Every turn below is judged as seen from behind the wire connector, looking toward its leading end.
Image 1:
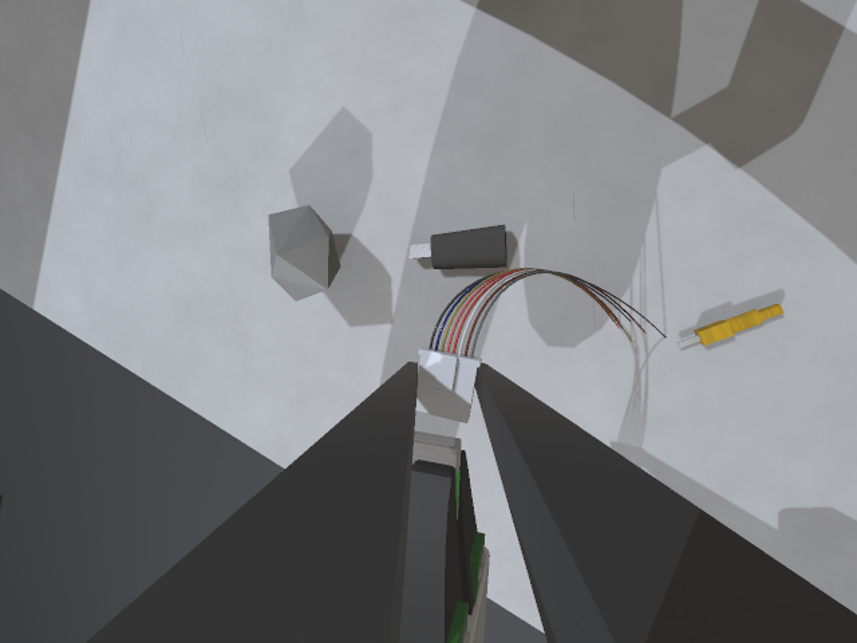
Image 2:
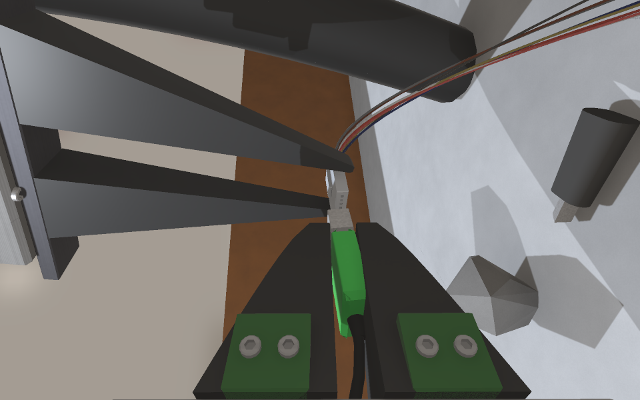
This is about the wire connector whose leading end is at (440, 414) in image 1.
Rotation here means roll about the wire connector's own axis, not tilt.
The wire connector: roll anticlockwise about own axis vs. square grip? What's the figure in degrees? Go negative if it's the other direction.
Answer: -14.1
